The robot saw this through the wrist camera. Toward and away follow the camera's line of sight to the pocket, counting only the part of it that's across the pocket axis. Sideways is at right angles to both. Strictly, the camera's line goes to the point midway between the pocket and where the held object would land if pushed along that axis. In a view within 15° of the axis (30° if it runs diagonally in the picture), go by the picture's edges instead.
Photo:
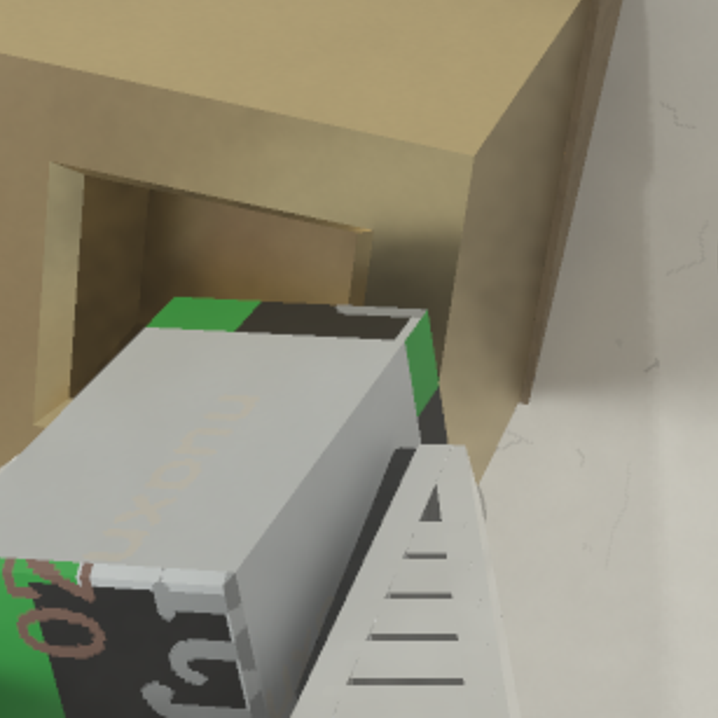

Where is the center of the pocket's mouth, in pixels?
(199, 329)
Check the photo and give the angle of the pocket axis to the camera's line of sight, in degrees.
42
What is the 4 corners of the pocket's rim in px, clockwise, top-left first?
(71, 186), (348, 244), (319, 464), (56, 411)
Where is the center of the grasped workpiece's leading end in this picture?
(324, 406)
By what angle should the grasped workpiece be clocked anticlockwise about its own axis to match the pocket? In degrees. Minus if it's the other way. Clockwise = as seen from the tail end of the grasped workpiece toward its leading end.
-14
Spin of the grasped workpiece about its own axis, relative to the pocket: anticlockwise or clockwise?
anticlockwise
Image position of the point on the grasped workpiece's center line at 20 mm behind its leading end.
(195, 576)
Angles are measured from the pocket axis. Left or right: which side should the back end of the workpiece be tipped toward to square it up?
Right
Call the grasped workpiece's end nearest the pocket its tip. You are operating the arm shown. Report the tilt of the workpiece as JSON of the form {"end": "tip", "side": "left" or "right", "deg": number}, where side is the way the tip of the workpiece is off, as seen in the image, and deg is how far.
{"end": "tip", "side": "right", "deg": 3}
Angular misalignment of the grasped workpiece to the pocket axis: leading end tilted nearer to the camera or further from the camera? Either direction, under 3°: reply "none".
nearer
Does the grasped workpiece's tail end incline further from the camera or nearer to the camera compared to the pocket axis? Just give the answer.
further
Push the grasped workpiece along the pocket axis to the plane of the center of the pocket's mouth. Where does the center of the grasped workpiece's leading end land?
(347, 371)
